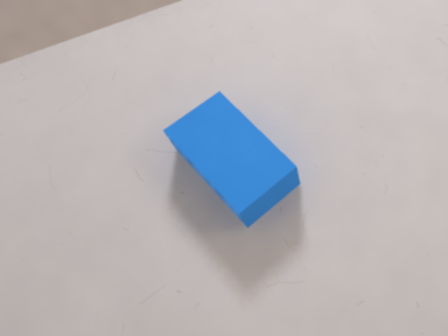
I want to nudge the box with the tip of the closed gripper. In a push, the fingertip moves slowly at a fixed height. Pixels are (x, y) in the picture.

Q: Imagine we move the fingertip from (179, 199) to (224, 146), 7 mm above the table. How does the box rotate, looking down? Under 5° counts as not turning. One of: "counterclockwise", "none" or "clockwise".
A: clockwise
